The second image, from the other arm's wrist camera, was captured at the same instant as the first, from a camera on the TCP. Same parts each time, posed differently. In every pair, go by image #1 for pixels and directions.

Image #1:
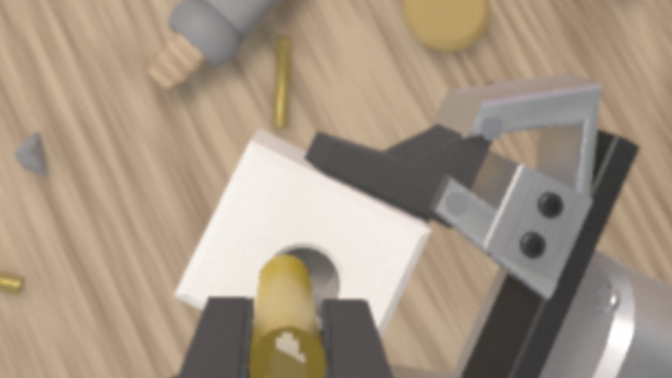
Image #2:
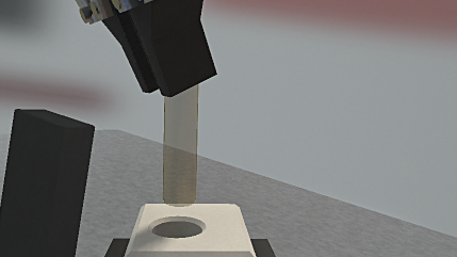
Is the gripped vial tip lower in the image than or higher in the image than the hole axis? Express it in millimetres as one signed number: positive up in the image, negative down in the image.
+2.1

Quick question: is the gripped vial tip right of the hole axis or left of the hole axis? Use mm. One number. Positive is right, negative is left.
-3.2

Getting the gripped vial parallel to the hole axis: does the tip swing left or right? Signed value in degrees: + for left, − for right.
-1
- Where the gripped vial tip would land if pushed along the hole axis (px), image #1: (284, 274)
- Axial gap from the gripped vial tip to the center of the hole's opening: 5.1 mm

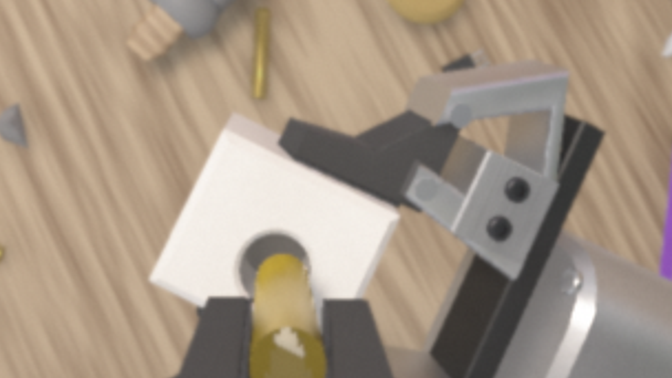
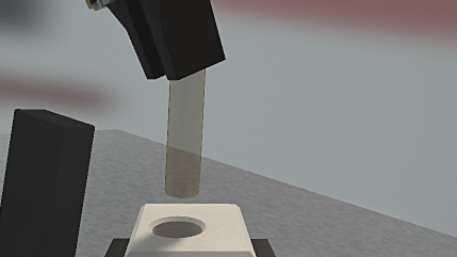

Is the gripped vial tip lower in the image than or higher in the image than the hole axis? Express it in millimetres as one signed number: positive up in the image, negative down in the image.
+0.8

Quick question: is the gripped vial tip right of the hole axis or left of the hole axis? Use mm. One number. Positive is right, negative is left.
+1.2

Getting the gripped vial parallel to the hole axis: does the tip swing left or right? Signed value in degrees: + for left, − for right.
0
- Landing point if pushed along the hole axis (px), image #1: (282, 266)
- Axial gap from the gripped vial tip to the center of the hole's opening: 8.6 mm

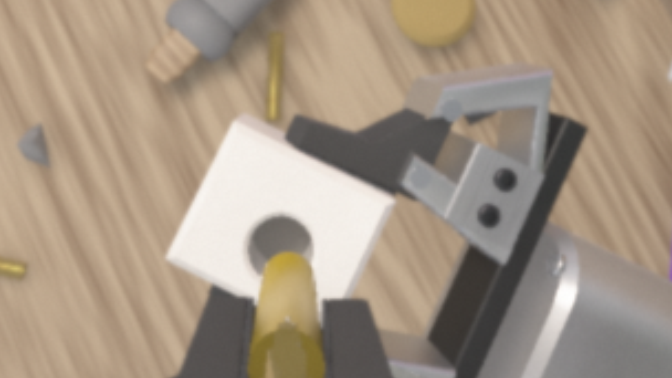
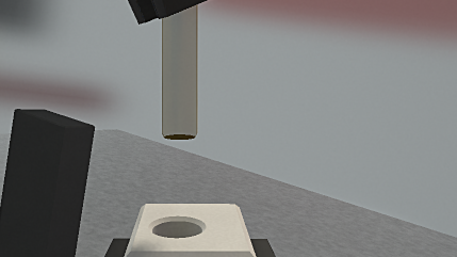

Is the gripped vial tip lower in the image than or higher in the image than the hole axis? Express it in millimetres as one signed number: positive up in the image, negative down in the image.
-0.1

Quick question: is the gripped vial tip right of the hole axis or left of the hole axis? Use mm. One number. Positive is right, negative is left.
+1.6

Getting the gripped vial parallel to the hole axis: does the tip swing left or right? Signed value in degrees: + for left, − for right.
0
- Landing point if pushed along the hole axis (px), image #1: (289, 251)
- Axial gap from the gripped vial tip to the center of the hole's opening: 22.9 mm

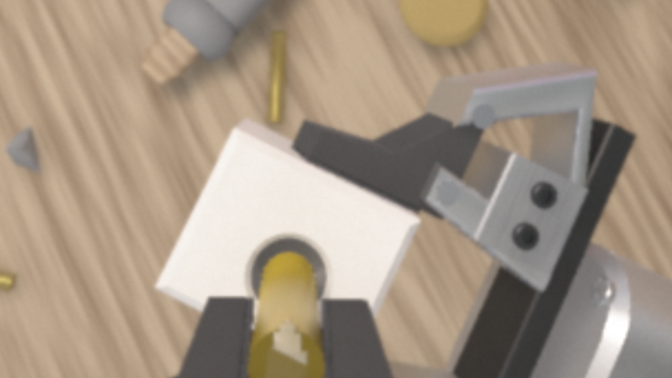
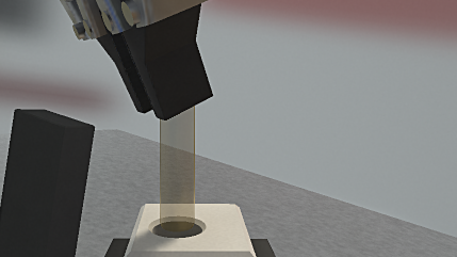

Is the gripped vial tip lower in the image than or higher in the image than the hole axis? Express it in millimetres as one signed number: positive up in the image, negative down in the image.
0.0

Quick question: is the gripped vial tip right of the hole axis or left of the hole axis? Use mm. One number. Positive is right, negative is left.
0.0

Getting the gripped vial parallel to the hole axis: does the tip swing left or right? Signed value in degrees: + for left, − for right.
0
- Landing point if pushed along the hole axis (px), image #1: (288, 278)
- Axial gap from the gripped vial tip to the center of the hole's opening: 0.2 mm

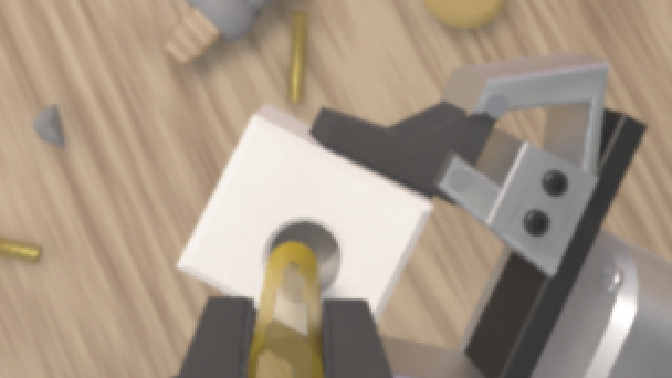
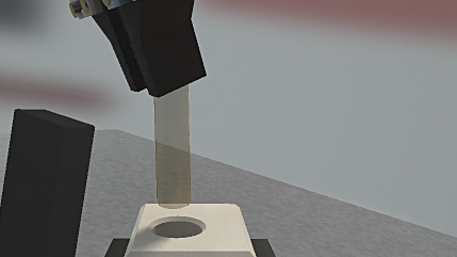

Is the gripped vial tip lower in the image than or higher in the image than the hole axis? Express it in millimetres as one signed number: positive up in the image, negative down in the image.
0.0

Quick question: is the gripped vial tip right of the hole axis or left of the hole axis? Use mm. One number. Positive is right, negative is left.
-1.9

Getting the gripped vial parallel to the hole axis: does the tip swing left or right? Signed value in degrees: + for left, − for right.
0
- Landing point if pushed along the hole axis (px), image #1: (293, 260)
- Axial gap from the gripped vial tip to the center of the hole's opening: 5.3 mm

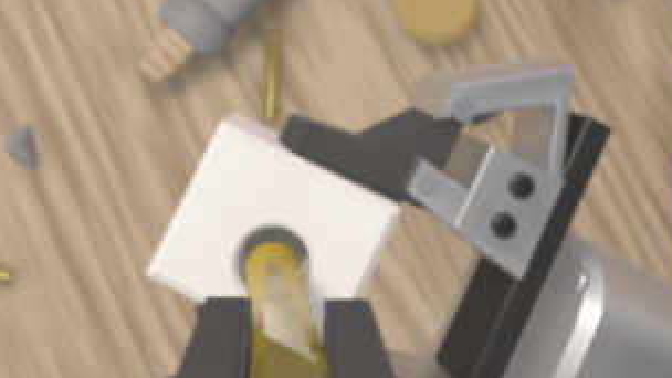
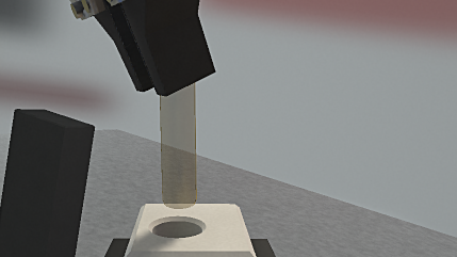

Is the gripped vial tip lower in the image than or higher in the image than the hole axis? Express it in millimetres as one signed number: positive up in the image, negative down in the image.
+0.8

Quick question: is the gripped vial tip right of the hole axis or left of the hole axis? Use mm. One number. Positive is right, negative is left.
-0.2

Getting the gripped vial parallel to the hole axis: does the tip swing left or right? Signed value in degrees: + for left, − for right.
-4
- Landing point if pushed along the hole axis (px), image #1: (272, 260)
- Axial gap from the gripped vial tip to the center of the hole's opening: 6.0 mm
